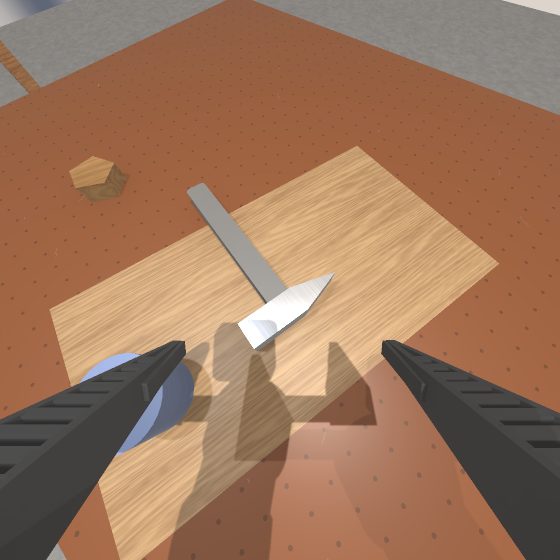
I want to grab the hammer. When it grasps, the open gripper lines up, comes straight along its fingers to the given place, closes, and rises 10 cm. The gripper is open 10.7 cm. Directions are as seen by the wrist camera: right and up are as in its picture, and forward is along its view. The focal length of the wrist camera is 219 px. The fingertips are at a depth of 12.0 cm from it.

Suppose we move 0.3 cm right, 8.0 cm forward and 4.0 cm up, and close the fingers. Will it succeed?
No.
